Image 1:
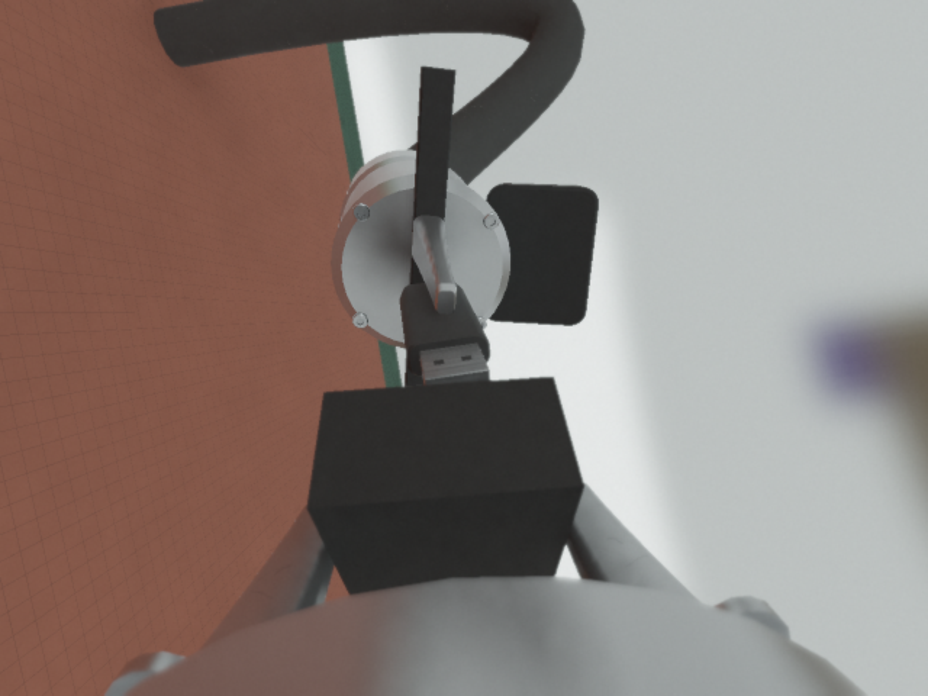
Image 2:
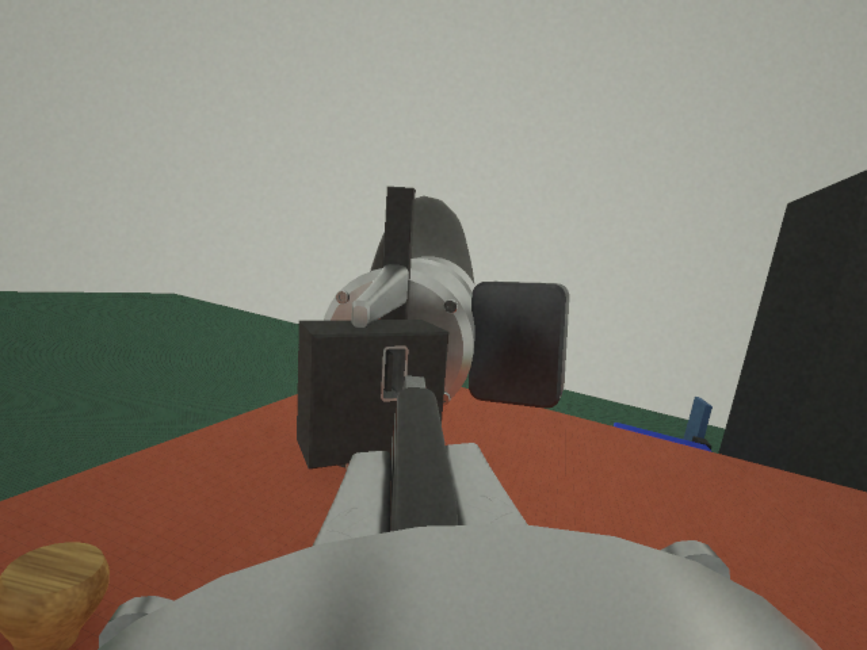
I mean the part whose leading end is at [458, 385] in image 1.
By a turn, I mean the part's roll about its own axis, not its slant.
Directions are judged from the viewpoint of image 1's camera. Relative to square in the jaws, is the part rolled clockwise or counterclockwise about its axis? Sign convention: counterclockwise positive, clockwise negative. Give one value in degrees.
10
